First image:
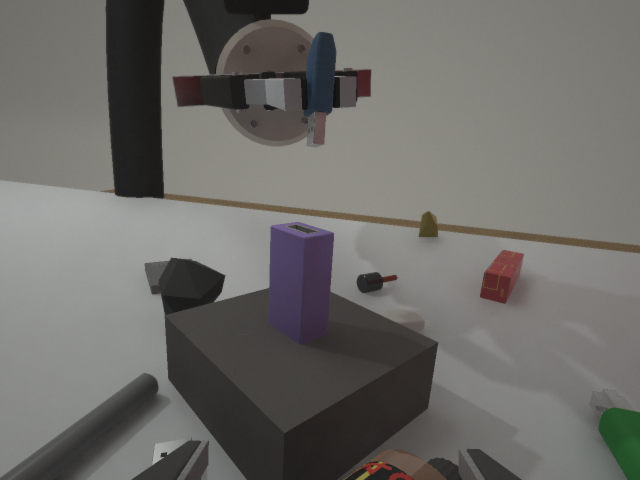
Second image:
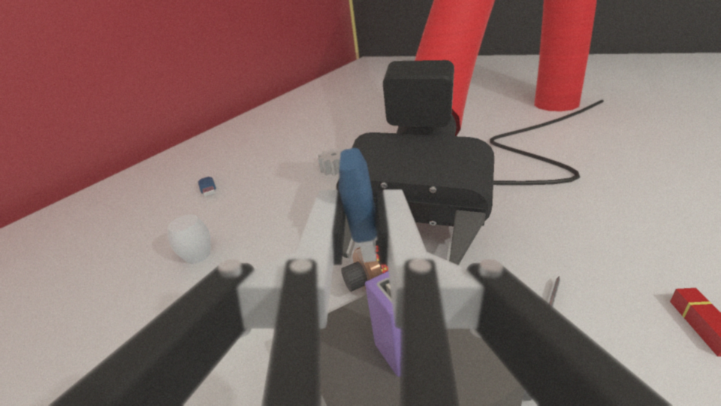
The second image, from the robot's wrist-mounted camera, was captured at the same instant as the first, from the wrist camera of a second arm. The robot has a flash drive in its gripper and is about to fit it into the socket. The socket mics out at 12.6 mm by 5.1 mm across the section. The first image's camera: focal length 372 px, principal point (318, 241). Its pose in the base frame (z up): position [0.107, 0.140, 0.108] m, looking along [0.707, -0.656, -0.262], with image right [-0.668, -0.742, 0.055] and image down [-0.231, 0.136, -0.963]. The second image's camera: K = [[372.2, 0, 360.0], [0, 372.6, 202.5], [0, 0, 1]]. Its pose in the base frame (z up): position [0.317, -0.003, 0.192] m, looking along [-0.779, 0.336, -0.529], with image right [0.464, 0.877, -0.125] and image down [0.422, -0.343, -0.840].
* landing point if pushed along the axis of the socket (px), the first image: (311, 223)
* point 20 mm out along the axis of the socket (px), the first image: (304, 176)
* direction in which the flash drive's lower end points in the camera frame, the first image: [-0.07, 0.99, 0.15]
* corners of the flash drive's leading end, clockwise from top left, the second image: (363, 239), (375, 237), (376, 261), (363, 262)
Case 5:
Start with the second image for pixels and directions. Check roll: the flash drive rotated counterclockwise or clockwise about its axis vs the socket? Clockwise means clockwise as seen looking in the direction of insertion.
clockwise
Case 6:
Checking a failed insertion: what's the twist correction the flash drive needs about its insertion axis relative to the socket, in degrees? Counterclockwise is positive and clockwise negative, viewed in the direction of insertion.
29°
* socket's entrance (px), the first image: (301, 228)
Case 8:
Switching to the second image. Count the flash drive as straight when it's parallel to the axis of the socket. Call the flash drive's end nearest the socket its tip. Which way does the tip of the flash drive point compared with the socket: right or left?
Right
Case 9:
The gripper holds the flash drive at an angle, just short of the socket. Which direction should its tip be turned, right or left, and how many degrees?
Left, 3 degrees
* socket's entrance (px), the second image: (391, 290)
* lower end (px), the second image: (369, 249)
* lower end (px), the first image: (315, 145)
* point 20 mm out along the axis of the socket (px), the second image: (387, 254)
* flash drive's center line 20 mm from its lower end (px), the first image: (318, 92)
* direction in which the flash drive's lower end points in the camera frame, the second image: [0.17, 0.77, 0.62]
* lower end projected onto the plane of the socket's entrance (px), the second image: (378, 308)
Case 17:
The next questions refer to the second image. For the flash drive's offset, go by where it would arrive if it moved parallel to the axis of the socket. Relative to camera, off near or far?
Near
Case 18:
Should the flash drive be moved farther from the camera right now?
Yes
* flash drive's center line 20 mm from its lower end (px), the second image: (360, 208)
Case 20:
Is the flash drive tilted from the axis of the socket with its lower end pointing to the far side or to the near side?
far side
